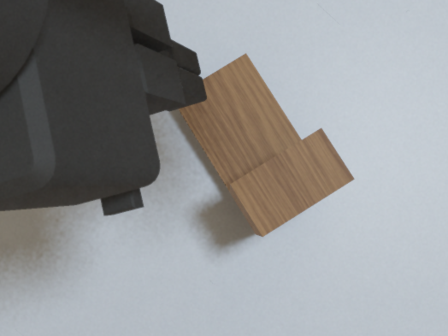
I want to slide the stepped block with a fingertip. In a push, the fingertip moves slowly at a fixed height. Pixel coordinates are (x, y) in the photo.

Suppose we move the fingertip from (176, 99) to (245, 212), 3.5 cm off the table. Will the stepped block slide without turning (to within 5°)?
No.
